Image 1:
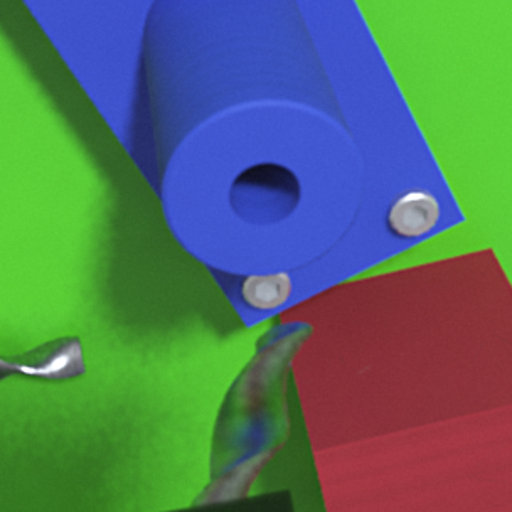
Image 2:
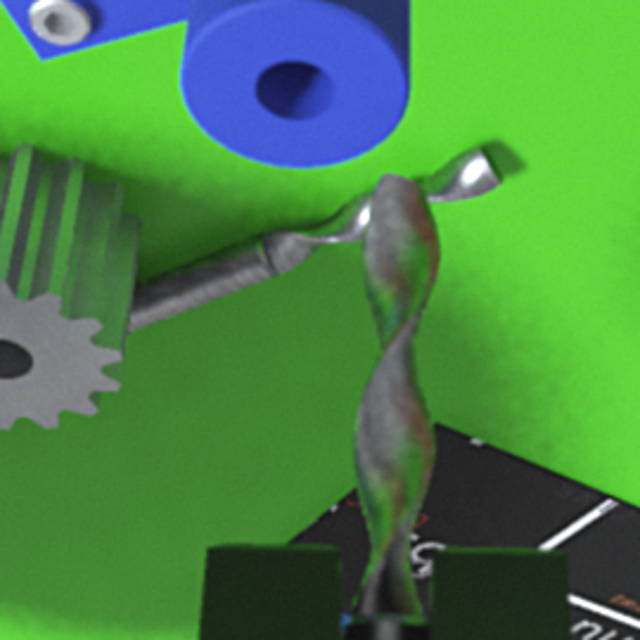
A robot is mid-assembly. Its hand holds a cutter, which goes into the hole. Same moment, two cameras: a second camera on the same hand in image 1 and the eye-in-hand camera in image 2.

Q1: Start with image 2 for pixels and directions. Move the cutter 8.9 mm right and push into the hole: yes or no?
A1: No. That move goes the wrong way. Tilt the cutter's tail end 21° towards the camera, pivoting on its leading end. Shift the cutter 8.9 mm left. Then slide it straight in.
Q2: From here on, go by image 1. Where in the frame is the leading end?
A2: [283, 337]
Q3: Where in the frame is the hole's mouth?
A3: [264, 194]
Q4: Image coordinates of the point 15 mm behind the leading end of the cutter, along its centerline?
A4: [242, 455]
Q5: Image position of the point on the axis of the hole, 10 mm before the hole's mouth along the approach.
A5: [280, 255]
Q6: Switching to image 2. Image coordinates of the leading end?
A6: [403, 187]
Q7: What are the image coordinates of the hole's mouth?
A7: [295, 91]
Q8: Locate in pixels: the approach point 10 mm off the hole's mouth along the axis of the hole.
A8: [289, 180]
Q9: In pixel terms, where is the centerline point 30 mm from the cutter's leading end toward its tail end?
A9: [389, 573]
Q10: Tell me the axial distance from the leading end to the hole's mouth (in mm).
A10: 9.9 mm
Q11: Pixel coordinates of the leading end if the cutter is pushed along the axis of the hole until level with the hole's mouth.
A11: [404, 99]
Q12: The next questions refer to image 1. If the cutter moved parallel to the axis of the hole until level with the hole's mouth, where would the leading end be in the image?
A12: [268, 274]
